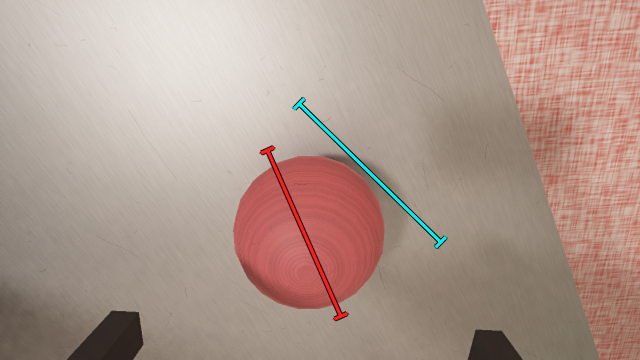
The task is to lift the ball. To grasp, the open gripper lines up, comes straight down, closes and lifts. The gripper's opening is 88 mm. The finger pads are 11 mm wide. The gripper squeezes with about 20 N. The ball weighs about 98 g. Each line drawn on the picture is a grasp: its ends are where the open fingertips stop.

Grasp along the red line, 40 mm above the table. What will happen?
It's held firmly, and lifts cleanly.
